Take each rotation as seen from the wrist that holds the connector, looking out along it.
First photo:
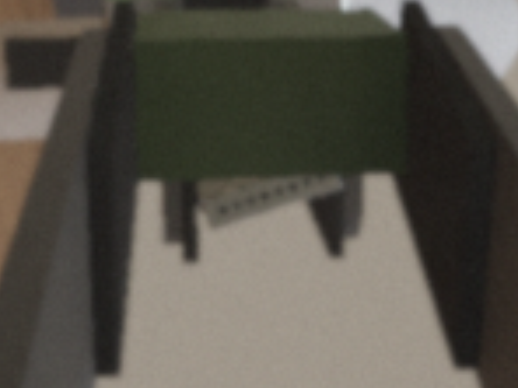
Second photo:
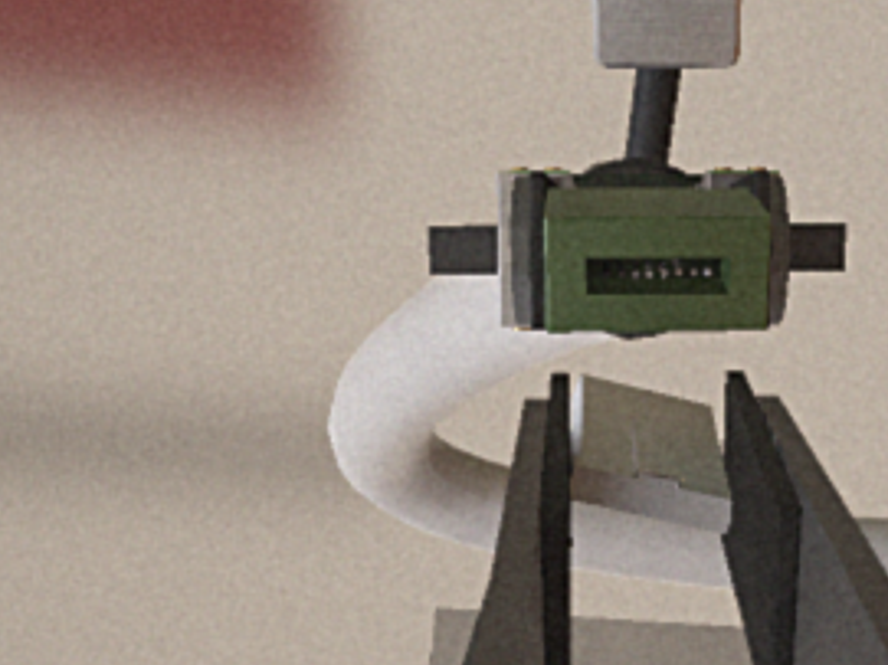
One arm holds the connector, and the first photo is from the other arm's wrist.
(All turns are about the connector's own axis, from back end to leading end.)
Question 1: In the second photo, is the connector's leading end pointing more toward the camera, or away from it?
away
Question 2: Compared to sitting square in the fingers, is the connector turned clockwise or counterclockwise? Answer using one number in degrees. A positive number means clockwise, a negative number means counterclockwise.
16
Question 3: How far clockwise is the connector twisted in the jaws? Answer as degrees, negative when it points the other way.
16
